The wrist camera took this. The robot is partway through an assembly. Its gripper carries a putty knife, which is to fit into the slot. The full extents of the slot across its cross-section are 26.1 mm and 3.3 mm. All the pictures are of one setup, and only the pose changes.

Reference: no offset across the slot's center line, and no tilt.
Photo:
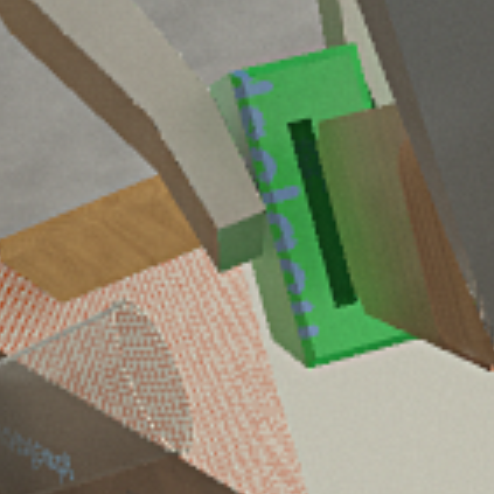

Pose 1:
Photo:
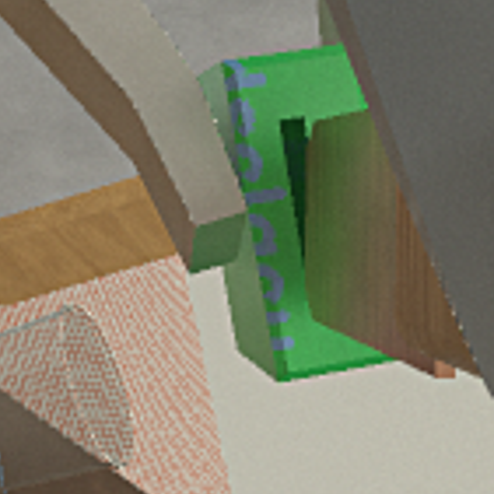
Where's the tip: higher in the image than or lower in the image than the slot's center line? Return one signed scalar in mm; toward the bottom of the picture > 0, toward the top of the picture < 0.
0.0

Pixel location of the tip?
[309, 220]

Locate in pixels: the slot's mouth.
[308, 220]

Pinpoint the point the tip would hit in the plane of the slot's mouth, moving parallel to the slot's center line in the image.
[308, 220]

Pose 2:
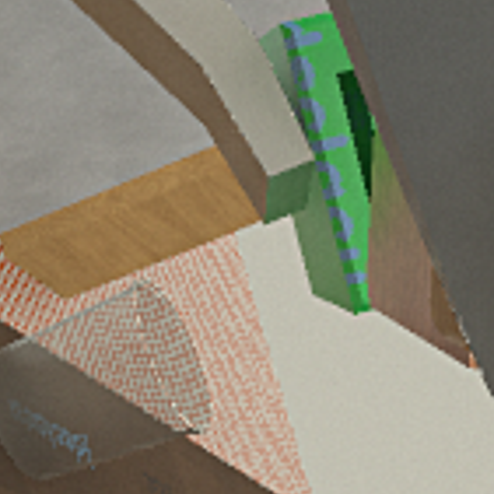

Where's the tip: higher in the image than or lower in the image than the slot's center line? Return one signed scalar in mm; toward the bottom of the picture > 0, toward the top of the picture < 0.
6.0

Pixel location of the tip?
[373, 207]

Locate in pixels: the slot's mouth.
[370, 162]

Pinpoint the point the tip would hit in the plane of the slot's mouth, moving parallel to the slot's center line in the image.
[349, 205]

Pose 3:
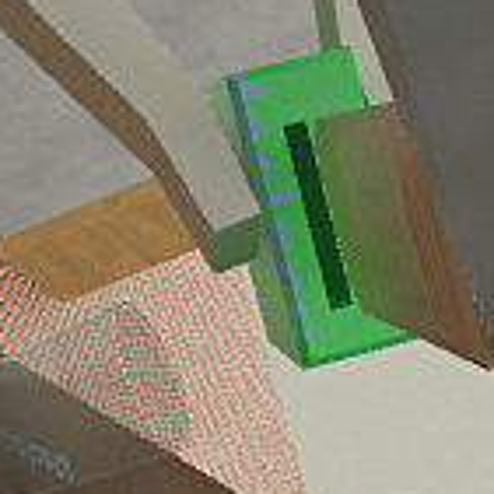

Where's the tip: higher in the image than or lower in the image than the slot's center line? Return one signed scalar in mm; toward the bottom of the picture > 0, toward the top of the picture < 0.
-0.6

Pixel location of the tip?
[334, 214]

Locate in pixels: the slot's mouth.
[318, 216]

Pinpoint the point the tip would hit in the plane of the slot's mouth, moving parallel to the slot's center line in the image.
[318, 212]

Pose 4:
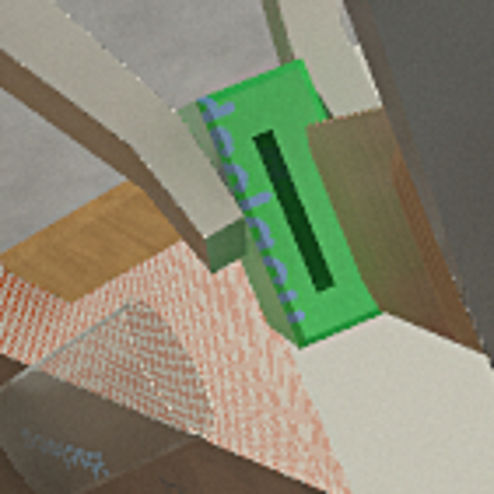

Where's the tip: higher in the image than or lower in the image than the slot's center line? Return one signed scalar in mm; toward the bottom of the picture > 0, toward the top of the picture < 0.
-0.5

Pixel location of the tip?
[339, 215]

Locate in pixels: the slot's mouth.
[294, 212]

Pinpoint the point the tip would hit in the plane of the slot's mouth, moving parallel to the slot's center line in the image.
[293, 209]

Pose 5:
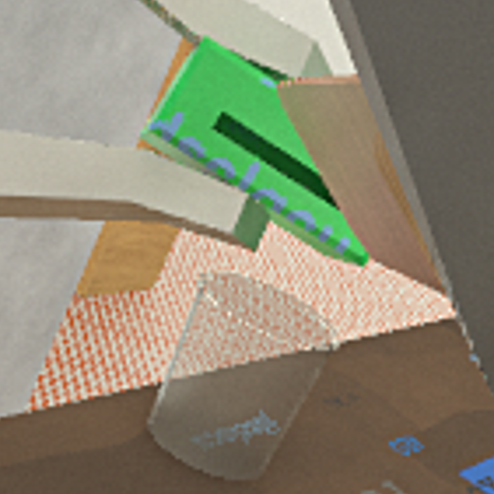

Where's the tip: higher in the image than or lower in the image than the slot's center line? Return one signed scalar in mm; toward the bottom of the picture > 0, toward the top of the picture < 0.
1.1

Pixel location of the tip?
[320, 168]

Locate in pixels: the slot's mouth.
[285, 163]

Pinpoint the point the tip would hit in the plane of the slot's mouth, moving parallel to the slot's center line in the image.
[267, 171]

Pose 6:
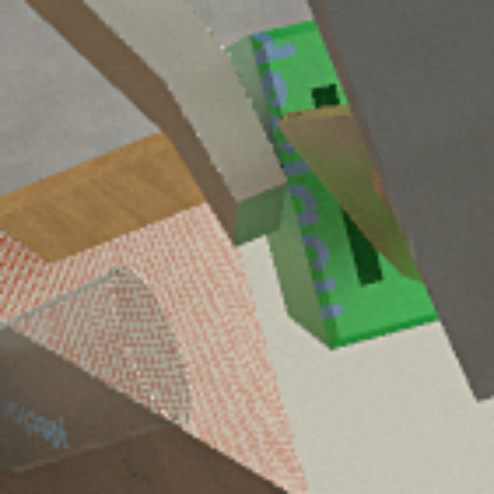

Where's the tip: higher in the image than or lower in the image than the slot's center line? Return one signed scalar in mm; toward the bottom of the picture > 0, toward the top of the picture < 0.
0.8

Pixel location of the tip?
[334, 192]

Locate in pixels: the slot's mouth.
[348, 186]

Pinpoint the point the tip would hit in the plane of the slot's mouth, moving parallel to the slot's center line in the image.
[333, 192]

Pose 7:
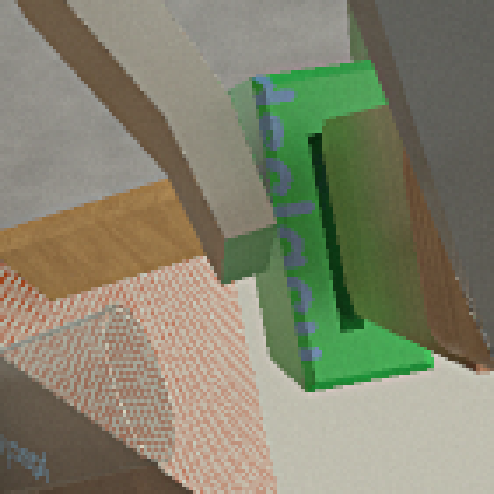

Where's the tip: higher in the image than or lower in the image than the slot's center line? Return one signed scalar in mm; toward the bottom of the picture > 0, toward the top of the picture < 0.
-2.2

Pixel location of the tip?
[337, 216]

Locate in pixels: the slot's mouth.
[336, 233]

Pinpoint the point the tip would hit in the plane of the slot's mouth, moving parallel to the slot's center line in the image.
[334, 216]
